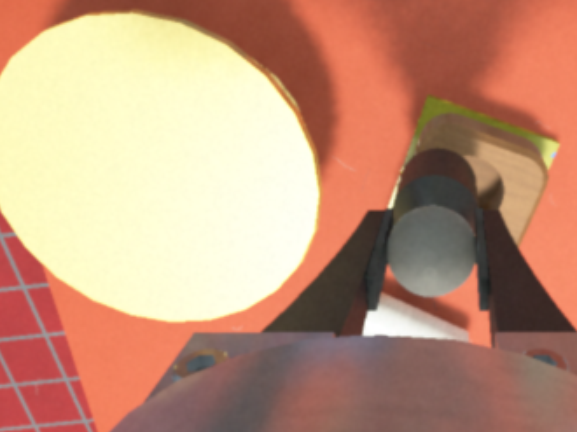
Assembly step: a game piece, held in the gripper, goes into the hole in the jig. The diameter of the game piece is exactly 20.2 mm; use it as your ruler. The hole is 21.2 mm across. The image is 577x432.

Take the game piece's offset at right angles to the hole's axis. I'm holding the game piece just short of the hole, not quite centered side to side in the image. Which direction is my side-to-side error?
Leftward.
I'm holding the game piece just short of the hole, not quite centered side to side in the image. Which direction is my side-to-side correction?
Rightward.
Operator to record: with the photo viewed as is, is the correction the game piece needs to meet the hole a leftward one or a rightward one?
Rightward
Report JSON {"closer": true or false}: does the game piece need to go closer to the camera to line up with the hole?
{"closer": false}
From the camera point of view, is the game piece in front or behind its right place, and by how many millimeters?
In front, 5.2 mm
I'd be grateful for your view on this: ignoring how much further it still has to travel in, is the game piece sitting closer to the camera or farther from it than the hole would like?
closer
